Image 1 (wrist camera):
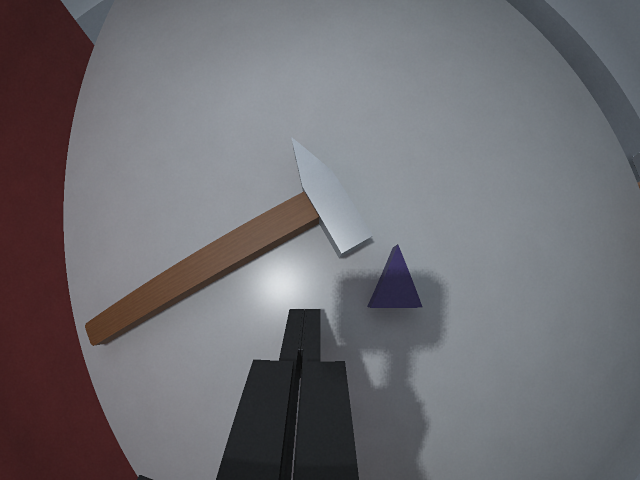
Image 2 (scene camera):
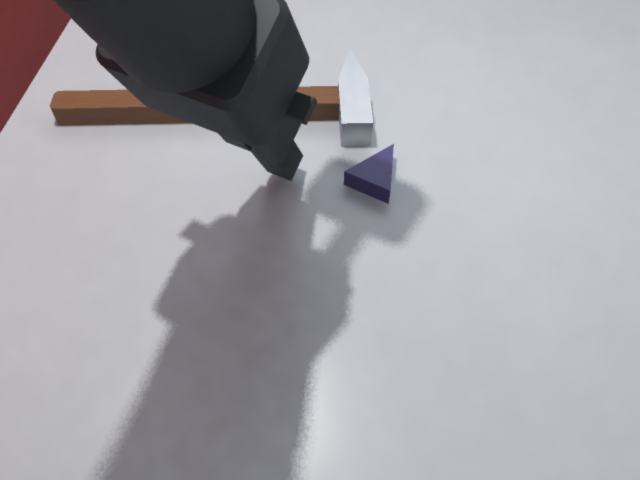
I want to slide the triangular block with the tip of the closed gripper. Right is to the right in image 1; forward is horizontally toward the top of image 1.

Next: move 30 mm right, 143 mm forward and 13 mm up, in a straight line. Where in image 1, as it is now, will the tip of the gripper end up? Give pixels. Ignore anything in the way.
[347, 121]

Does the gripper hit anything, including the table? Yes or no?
Yes
